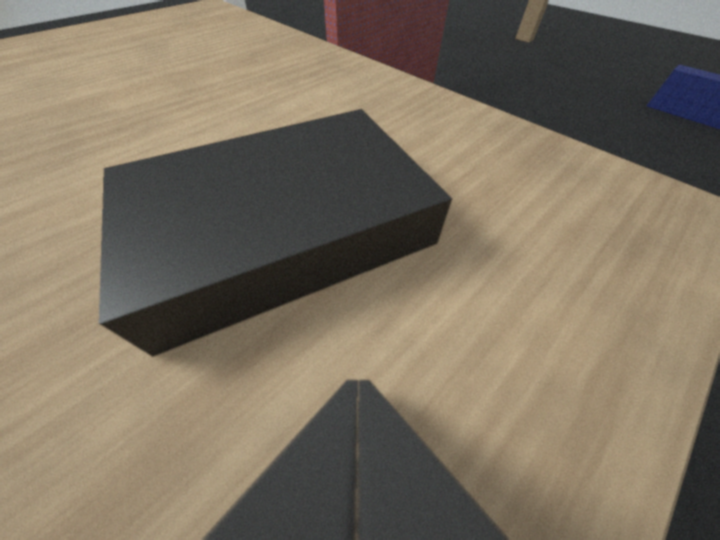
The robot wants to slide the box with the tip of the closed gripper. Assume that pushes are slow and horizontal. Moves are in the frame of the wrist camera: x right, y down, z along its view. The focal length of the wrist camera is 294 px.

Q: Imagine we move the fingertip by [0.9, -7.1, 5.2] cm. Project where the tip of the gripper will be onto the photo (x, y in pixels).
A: [375, 224]

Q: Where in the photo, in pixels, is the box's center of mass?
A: [278, 207]

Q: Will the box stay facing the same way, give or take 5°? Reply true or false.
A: false

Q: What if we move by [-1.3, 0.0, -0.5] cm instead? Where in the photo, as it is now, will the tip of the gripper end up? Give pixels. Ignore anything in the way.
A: [321, 400]
